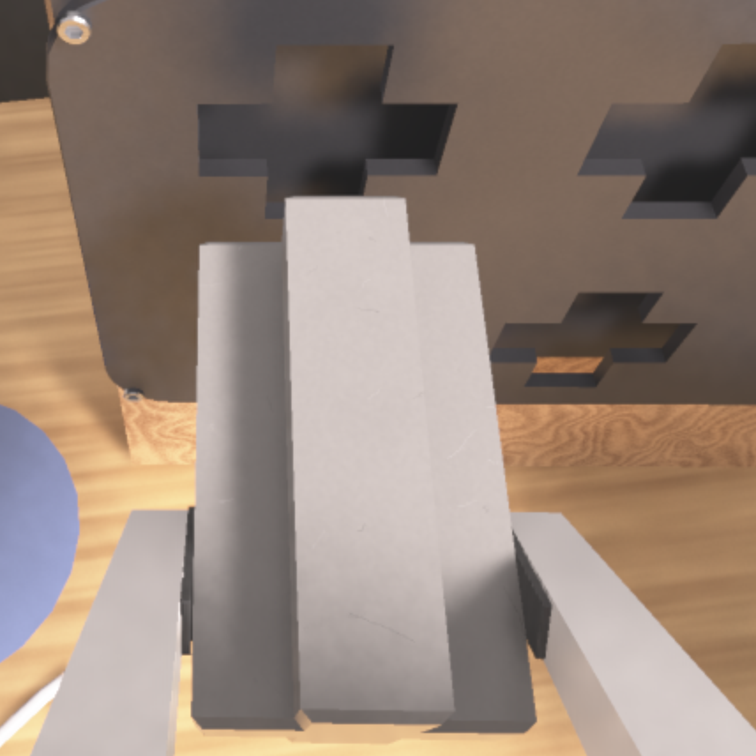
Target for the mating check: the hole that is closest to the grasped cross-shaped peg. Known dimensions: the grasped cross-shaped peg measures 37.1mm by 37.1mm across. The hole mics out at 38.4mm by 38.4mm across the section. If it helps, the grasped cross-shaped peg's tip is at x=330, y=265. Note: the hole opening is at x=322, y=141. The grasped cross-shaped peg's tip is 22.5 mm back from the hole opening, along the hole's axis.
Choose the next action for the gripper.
Swing the grasped cross-shaped peg's back end 5° closer to the camera, pivoting on its tip. Shift the grasped cross-shaped peg 1.2 mm closer to the camera. Then guide it straight in.

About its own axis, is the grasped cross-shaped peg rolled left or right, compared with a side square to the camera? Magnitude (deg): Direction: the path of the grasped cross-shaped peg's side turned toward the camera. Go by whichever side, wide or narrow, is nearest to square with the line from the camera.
right, 7°
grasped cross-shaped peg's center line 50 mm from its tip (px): x=349, y=626
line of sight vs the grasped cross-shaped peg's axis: 60°
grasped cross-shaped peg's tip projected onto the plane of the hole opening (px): x=322, y=146
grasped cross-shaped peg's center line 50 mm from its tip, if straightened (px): x=356, y=618
